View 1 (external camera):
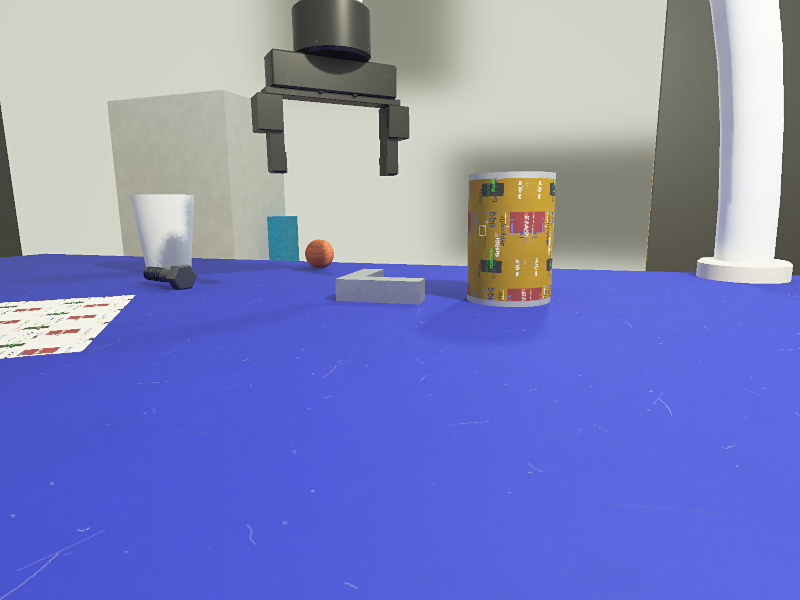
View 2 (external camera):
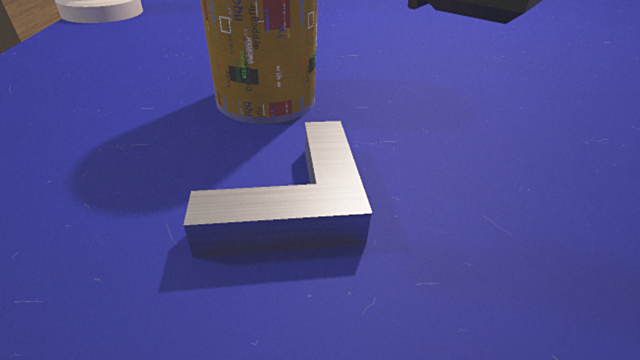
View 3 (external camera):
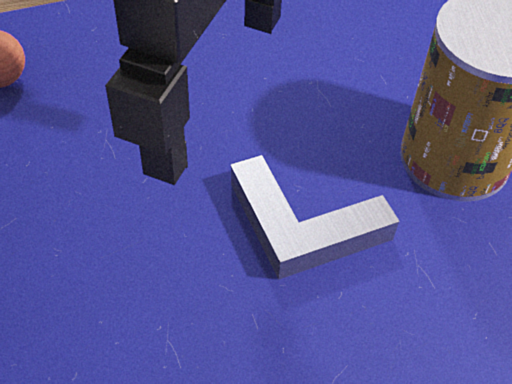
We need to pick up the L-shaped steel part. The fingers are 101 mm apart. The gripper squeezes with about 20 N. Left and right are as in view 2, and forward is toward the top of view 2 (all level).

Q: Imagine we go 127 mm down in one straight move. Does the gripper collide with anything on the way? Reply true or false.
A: true
